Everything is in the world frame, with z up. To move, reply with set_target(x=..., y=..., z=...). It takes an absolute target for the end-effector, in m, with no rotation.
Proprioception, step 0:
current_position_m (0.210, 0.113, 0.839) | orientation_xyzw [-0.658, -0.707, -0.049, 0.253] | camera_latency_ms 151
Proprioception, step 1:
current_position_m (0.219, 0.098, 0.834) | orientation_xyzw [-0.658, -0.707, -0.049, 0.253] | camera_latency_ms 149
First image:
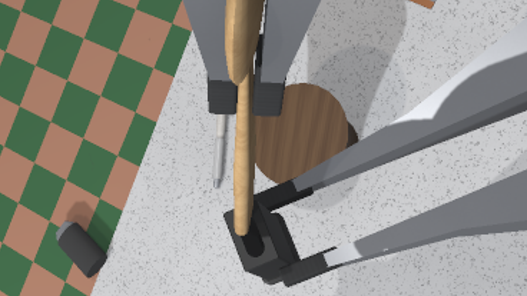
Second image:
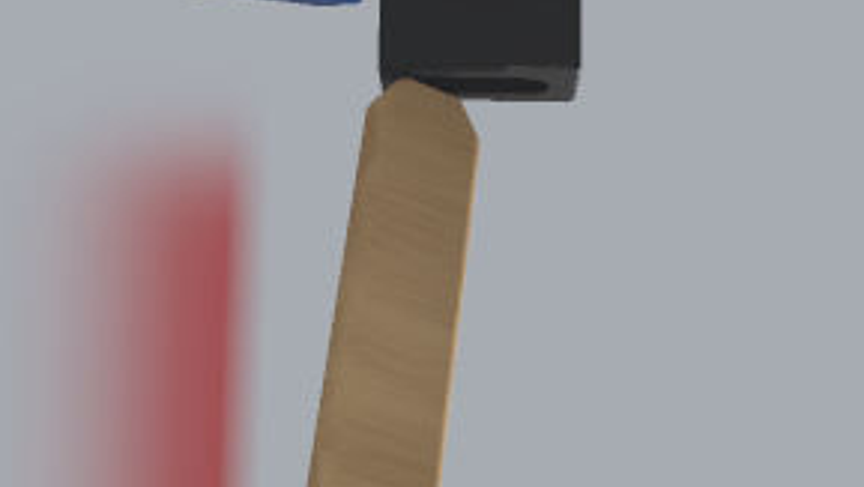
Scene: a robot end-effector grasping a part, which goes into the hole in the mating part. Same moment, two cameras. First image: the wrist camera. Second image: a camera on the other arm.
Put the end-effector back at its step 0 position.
set_target(x=0.210, y=0.113, z=0.839)

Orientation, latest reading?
[-0.658, -0.707, -0.049, 0.253]

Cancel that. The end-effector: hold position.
set_target(x=0.219, y=0.098, z=0.834)
